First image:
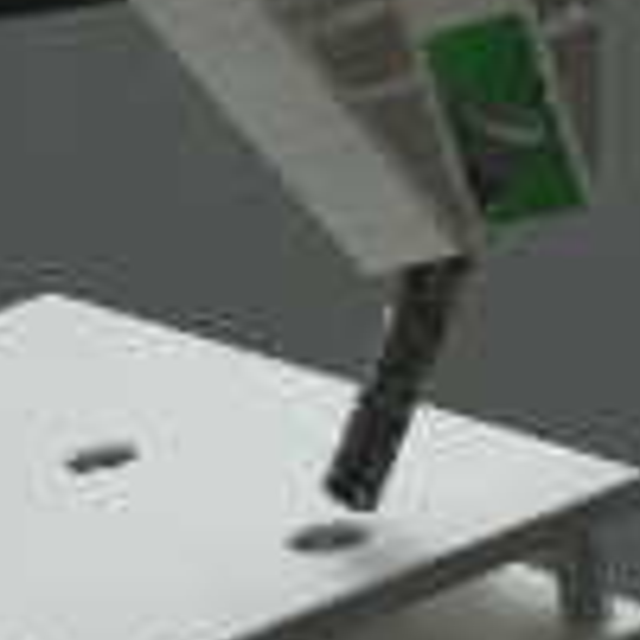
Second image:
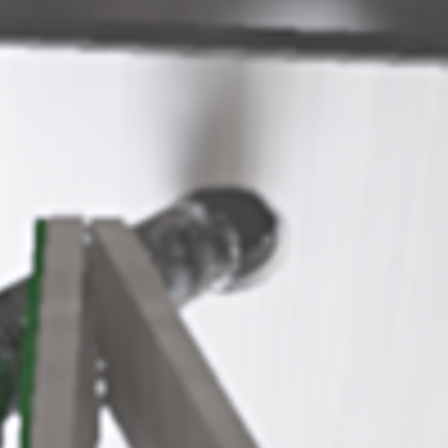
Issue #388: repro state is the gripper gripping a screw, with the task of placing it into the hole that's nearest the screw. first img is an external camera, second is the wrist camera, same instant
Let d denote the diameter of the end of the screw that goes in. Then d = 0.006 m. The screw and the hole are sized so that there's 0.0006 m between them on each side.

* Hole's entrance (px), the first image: [326, 536]
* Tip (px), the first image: [348, 497]
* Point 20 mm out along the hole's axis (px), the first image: [291, 329]
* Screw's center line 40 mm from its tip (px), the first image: [497, 115]
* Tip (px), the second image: [192, 248]
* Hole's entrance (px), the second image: [223, 240]
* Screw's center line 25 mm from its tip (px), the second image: [17, 344]
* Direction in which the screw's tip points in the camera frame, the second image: [0.32, -0.26, 0.91]
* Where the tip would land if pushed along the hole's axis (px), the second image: [193, 215]
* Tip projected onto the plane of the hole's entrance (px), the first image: [354, 534]
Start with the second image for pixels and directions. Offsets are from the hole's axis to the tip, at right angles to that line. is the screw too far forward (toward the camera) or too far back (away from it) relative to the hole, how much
too far forward, 1.8 mm
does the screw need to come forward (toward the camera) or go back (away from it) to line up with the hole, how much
back, 1.8 mm
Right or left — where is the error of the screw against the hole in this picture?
Left
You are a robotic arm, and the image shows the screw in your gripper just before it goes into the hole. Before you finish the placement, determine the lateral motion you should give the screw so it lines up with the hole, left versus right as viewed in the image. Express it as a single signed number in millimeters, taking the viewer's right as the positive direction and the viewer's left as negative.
+1.9 mm
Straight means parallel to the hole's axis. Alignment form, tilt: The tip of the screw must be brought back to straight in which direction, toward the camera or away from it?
The tip must be brought back 23° toward the camera.
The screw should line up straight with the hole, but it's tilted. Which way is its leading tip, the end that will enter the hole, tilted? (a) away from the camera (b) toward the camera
a
